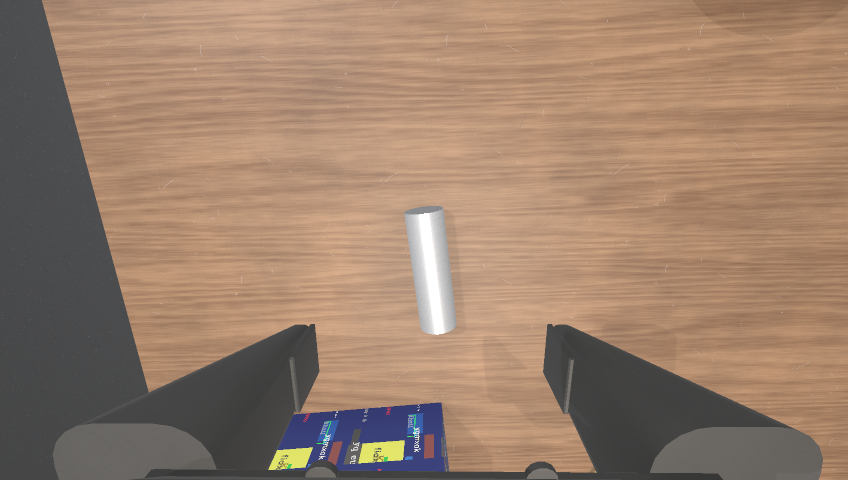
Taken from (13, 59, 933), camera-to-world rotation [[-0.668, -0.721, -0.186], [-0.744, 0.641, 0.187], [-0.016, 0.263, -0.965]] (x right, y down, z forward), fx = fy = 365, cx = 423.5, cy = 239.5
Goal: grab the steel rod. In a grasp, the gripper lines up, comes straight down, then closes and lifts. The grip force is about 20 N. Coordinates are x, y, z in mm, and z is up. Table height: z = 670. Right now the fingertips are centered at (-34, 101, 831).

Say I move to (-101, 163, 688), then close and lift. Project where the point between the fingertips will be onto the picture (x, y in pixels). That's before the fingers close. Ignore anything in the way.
(426, 351)

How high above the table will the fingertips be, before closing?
18 mm

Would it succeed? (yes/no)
no

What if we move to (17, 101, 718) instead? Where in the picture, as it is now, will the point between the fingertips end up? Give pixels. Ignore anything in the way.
(373, 185)

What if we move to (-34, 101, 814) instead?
(430, 322)

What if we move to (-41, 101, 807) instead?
(442, 324)

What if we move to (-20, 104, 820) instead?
(394, 308)

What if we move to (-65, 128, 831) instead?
(430, 452)

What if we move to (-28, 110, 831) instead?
(395, 351)

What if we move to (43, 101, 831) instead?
(245, 162)

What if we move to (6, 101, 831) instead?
(340, 257)
